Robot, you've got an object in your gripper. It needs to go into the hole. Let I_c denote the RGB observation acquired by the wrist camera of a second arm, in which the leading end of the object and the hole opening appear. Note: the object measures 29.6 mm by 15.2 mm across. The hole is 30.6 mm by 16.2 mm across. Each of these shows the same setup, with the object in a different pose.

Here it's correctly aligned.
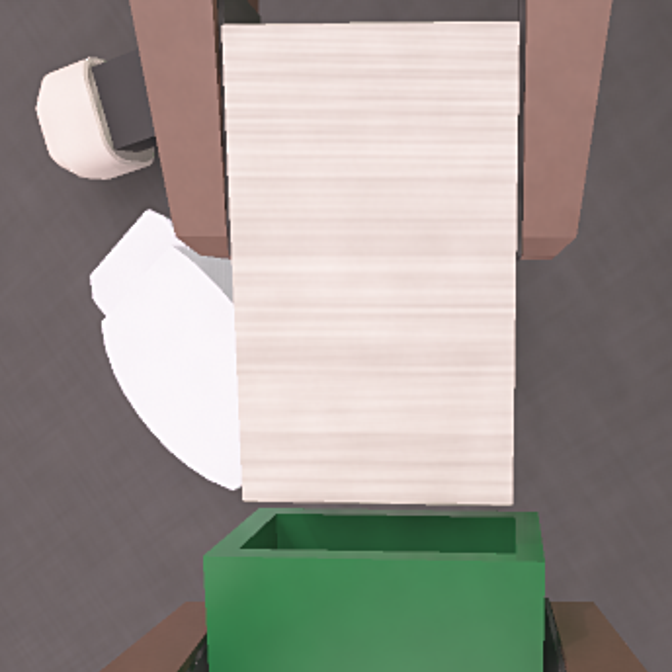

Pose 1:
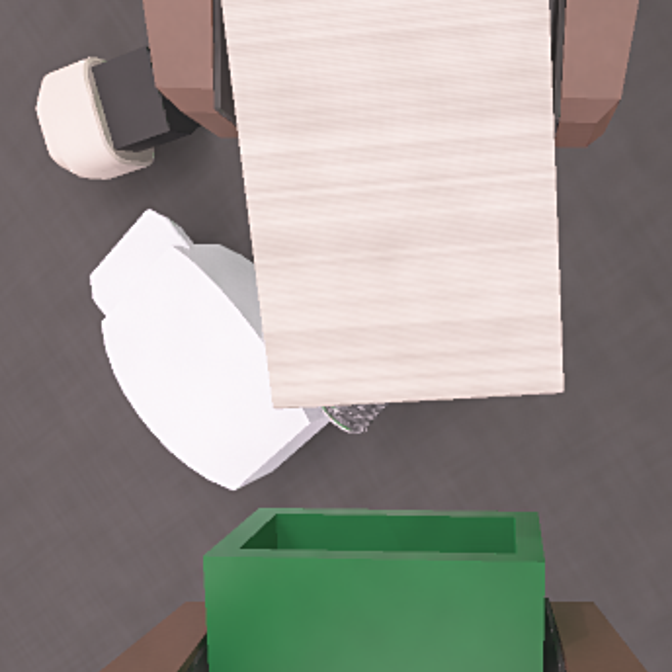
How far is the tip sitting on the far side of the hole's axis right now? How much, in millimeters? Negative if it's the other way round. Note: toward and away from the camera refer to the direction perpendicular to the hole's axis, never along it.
-5

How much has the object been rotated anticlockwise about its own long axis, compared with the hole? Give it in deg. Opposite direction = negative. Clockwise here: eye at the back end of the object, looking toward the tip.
0

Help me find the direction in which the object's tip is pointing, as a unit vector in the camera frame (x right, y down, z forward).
[0.07, 0.96, 0.26]

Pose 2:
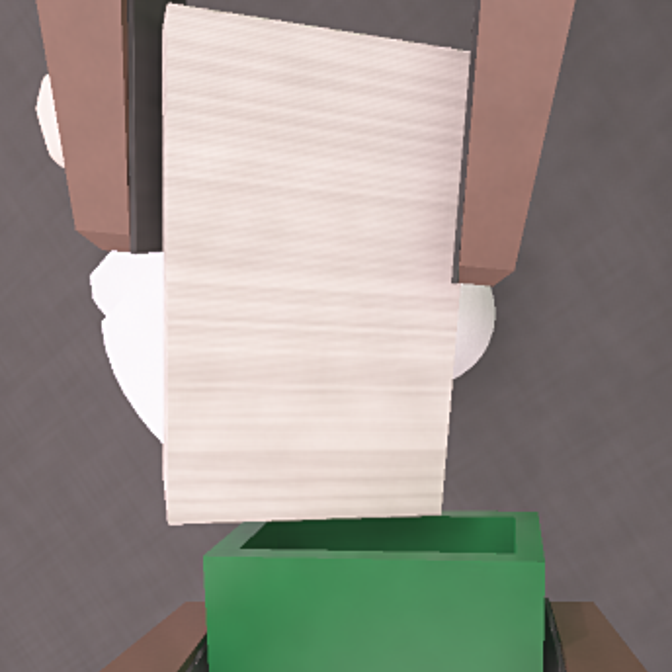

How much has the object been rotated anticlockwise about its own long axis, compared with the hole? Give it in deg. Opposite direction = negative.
+23

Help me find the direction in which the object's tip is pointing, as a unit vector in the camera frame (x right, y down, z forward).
[-0.09, 0.96, 0.27]

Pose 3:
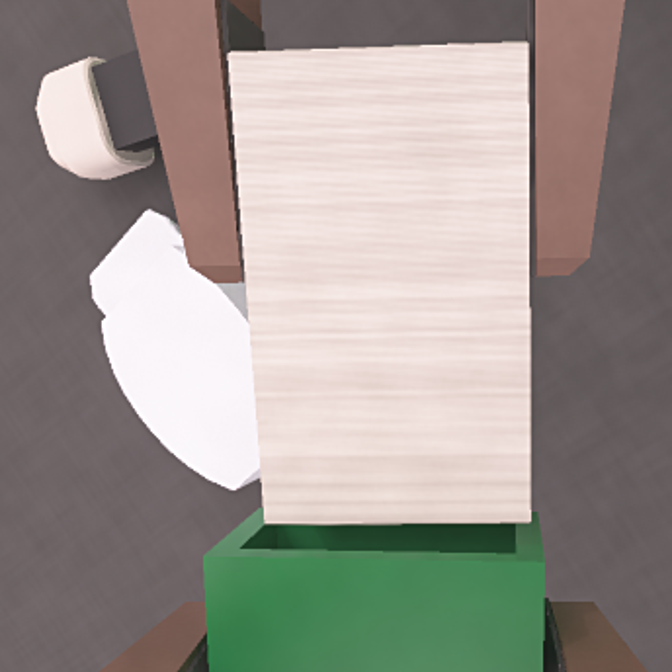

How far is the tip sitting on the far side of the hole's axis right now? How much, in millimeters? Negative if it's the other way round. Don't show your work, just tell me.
+1

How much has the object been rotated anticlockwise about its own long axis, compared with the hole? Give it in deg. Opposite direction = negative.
0

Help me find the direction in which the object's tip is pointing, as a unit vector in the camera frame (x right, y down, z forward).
[0.02, 0.97, 0.23]

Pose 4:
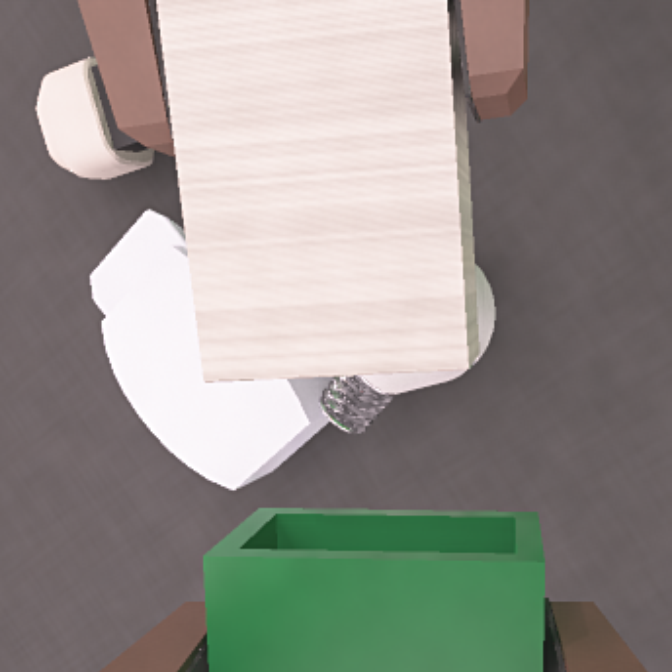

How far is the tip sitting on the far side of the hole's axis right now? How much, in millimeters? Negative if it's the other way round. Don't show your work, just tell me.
+3

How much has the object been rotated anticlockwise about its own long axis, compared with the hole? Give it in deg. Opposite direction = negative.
-3

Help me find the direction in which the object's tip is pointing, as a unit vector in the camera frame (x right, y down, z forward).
[0.06, 0.98, 0.21]

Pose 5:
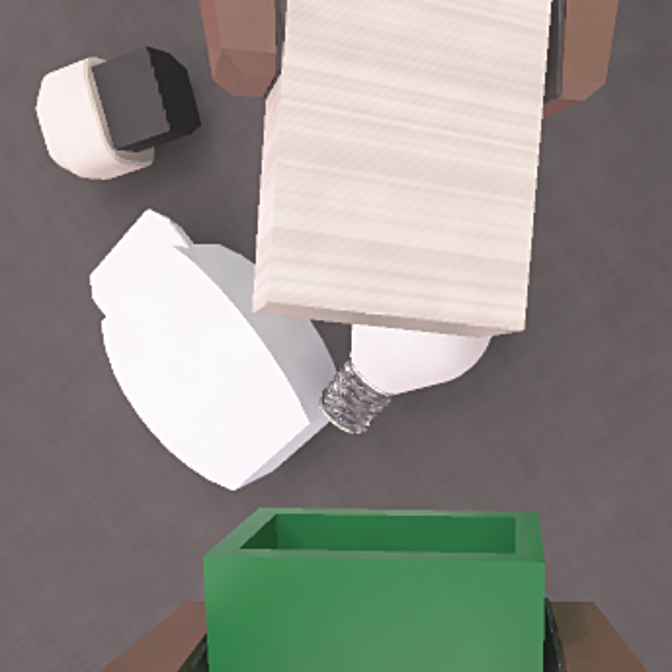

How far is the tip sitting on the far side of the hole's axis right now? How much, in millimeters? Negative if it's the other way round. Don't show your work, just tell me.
+6

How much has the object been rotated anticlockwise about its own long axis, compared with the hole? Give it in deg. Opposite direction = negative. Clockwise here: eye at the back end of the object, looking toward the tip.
+22

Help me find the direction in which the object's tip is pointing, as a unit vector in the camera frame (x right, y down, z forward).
[-0.08, 1.00, 0.06]
